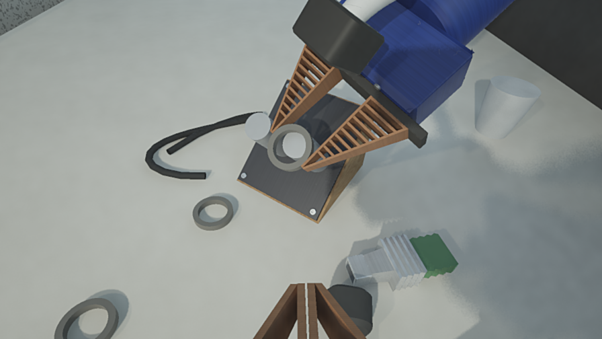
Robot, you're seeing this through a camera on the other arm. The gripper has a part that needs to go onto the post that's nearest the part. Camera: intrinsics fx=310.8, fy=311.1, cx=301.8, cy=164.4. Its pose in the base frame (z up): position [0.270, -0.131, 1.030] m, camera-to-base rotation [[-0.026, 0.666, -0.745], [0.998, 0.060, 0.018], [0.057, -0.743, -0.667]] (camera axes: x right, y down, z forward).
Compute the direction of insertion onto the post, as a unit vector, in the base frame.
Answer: [-0.57, 0.34, -0.75]
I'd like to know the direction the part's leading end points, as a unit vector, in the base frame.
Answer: [-0.57, 0.34, -0.75]
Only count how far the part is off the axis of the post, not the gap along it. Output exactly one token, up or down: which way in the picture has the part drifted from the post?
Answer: down
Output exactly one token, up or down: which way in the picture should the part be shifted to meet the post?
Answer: up
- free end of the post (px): (296, 143)
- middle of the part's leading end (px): (292, 148)
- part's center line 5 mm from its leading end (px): (289, 146)
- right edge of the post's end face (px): (311, 142)
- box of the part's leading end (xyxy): [270, 126, 314, 171]
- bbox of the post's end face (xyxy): [282, 128, 311, 158]
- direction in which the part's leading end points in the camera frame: [0.31, 0.20, 0.93]
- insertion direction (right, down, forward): [0.31, 0.20, 0.93]
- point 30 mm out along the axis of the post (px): (280, 130)
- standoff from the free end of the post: 0 mm
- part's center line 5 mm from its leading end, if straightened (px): (289, 146)
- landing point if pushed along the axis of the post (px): (292, 148)
